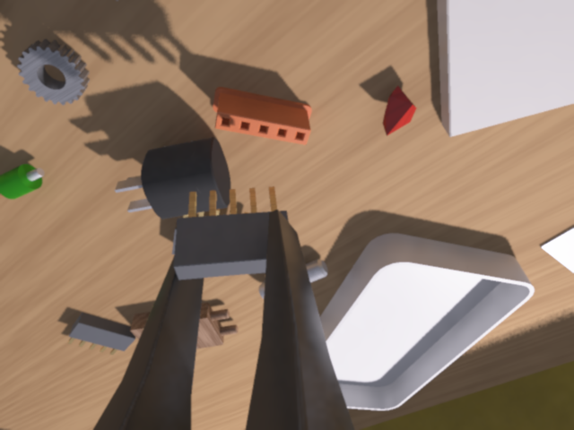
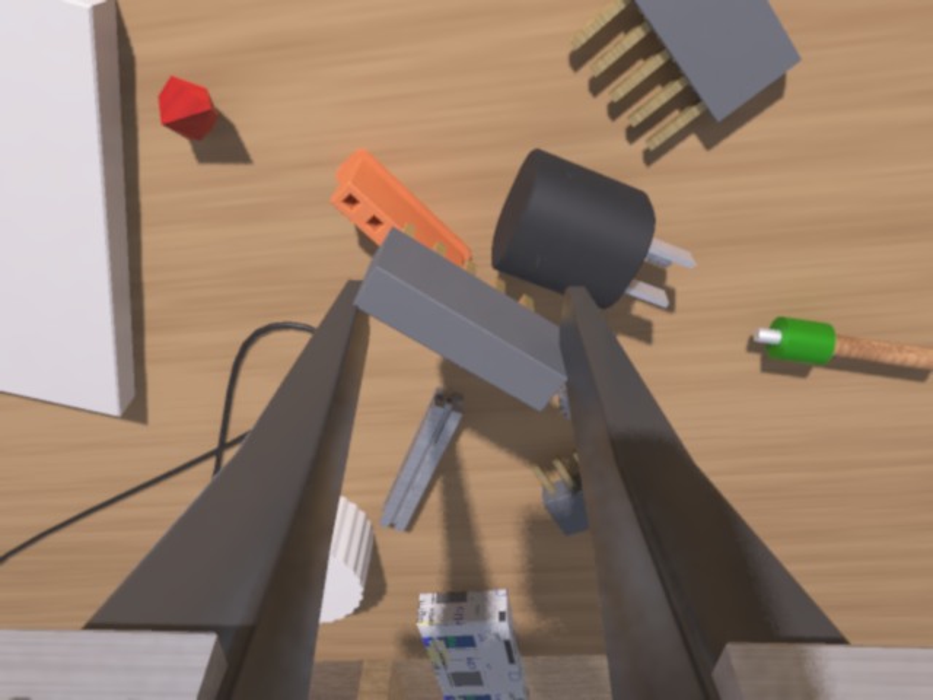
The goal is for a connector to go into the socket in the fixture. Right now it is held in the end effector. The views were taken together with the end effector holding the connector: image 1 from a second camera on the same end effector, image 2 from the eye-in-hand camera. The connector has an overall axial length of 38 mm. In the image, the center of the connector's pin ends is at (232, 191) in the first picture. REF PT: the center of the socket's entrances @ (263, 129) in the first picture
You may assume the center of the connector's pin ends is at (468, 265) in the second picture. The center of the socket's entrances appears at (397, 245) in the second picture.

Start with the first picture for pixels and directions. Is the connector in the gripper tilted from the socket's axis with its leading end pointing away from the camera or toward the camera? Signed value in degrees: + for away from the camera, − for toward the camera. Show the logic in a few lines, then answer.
If it were straight, the connector would be seen about 40° from end-on
It's seen about 47° from end-on
Its back end leans 47 - 40 = 7° away from the camera, so its leading end points toward the camera
Answer: -7
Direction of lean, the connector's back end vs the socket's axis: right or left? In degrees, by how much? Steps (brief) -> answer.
Leading end at (232, 191)
30 mm back along its center line: (234, 251)
If it were straight, that would be at (229, 245)
The difference has a component of 5.3 px right
At about 2.8 px/mm, that's 5.3 / 2.8 = 1.9 mm
Its back end leans asin(1.9 / 30) = 4° that way, so its leading end points left
Answer: right, 4°
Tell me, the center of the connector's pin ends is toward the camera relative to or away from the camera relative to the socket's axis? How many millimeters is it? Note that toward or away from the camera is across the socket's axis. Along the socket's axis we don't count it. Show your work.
The first picture: leading end at (232, 191), socket at (263, 129)
The second picture: leading end at (468, 265), socket at (397, 245)
Let g be the gap along the axis, d the offset away from the first picture's camera, and s the offset to the right in the first picture
s ≈ -12.1 mm
In the first picture it looks 24.6 mm out along the axis: 0.52 g + 0.85 d + 0.06 s = 24.6
In the second picture it looks -0.2 mm out along the axis: 0.48 g - 0.83 d - 0.29 s = -0.2
Solving: g = 21.3 mm, d = 16.8 mm
Answer: away, 16.8 mm
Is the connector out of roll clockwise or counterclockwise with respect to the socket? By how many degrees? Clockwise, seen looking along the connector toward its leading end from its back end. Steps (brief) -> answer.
Across its leading end, its midline runs from (190, 194) to (274, 188)
Matched to the socket, that would run from (189, 187) to (273, 195)
So it's rolled about 14° counterclockwise
Answer: counterclockwise, 14°
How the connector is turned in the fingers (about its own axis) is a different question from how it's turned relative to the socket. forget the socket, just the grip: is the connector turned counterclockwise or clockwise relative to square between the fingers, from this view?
clockwise
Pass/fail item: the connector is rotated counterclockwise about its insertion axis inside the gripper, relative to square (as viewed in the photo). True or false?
False
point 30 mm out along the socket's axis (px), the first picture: (264, 172)
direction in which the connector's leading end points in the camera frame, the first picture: [-0.11, -0.76, 0.64]
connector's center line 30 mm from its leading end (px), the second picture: (464, 324)
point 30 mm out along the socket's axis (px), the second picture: (380, 307)
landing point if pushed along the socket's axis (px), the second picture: (472, 225)
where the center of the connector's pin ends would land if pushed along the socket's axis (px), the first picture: (234, 160)
